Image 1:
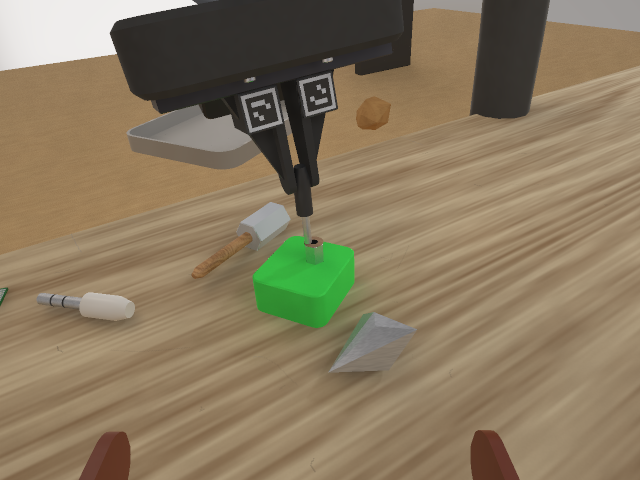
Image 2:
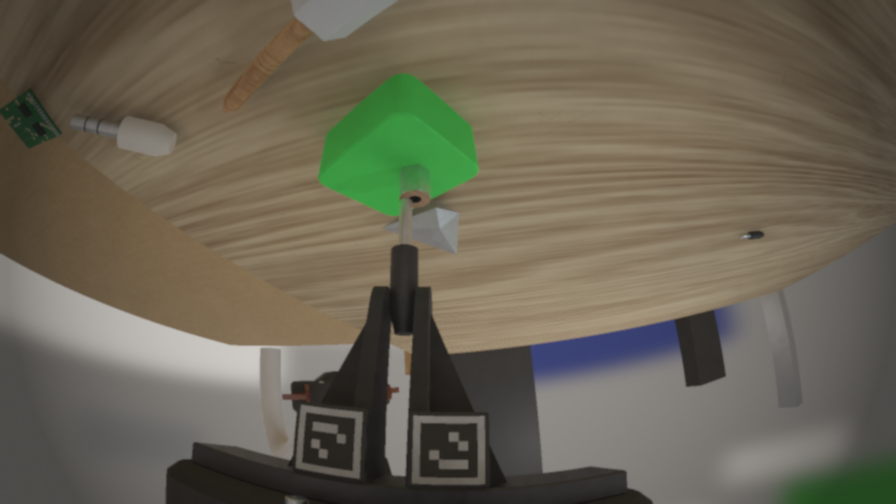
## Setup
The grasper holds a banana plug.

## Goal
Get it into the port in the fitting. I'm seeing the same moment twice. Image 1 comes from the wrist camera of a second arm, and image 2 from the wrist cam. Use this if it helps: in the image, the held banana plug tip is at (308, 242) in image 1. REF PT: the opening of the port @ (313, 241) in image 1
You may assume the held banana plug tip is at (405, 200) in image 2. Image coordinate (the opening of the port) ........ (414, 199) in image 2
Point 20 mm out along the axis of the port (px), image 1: (311, 208)
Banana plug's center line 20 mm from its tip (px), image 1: (304, 209)
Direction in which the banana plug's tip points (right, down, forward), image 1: [0.08, 0.83, 0.55]
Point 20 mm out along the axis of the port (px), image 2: (416, 255)
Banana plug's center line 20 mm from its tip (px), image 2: (404, 256)
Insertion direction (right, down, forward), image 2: [-0.08, -0.92, 0.38]
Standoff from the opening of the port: 0.0 cm
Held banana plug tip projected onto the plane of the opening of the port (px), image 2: (405, 199)
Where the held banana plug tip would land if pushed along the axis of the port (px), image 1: (308, 243)

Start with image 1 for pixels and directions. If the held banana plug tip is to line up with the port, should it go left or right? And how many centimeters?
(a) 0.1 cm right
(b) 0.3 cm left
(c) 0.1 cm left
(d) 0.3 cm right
d

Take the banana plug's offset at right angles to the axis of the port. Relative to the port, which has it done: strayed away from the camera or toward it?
toward

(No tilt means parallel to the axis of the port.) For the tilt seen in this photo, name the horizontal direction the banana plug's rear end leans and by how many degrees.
Left, 2°

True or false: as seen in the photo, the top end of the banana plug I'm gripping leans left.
True

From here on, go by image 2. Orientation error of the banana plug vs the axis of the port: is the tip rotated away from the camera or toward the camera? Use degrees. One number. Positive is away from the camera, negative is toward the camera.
1
